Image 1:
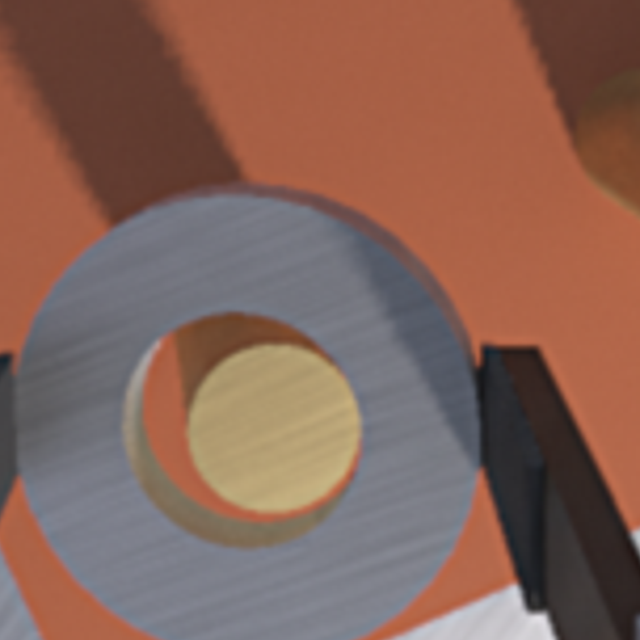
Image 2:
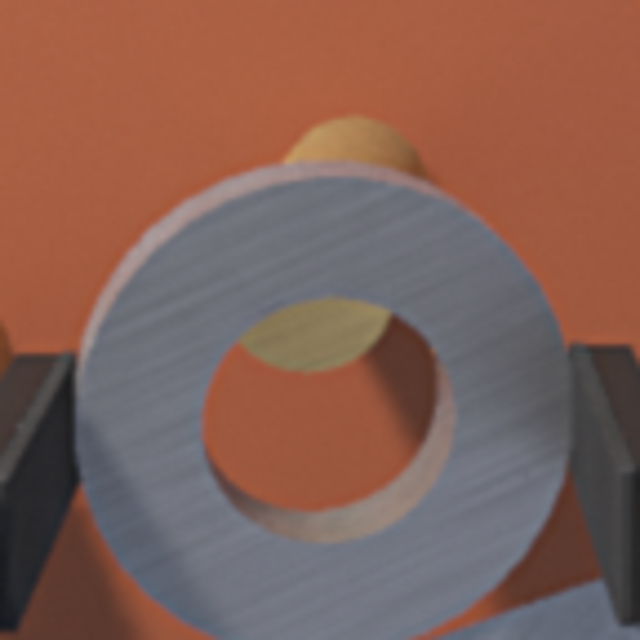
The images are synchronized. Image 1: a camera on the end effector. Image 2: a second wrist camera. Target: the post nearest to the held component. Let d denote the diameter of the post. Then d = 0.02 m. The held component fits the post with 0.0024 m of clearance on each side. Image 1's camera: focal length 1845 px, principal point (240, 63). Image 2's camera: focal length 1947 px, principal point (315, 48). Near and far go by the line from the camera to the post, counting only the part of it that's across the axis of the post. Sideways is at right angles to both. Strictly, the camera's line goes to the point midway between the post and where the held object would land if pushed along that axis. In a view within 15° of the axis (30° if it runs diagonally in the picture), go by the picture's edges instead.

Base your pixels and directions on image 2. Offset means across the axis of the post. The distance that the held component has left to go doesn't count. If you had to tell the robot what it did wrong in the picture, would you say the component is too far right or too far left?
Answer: I'd say it's too far right.
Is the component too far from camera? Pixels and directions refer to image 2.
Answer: Yes
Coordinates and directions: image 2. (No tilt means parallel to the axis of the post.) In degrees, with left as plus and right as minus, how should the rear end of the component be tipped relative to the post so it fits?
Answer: +14°
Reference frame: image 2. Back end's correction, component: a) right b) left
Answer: b
